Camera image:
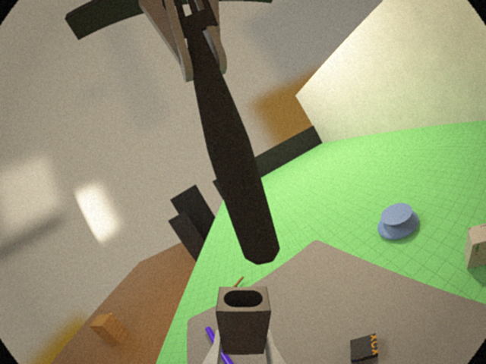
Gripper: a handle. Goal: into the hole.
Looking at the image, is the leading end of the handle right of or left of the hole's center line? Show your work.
Leading end at [264, 260], hole at [243, 298]
Gap along the axis ≈ 16.7 mm
Pushed straight in, it lands at [262, 290]
Its miss has a component of 18.7 px right
Scale that way ≈ 2.4 px/mm
Offset = 18.7 / 2.4 = 7.8 mm
Answer: right

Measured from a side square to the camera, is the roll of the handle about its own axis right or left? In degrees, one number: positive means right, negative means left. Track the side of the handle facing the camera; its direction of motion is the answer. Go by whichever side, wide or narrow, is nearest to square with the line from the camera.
-11

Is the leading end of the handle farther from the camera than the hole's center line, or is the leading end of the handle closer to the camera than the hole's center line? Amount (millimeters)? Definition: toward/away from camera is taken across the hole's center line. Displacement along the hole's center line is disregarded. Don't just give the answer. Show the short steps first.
Leading end at [264, 260], hole at [243, 298]
Gap along the axis ≈ 16.7 mm
Pushed straight in, it lands at [262, 290]
Its miss has a component of 8.8 px farther from the camera
Scale that way ≈ 1.62 px/mm
Offset = 8.8 / 1.62 = 5.4 mm
Answer: 5.4 mm farther

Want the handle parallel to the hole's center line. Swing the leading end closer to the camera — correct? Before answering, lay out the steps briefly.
If it were straight, the handle would be seen about 55° from end-on
It's seen about 53° from end-on
Its rear end leans 55 - 53 = 2° closer to the camera, so its leading end points farther from the camera
Answer: yes

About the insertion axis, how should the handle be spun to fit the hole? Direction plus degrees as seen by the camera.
CCW 7°

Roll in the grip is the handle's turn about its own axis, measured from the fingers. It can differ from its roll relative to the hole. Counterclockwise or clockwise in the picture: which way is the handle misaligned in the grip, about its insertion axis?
clockwise

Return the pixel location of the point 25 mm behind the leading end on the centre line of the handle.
[245, 201]

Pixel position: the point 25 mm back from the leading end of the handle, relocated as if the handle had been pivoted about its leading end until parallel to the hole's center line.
[267, 198]

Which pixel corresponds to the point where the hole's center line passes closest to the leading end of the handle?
[243, 267]
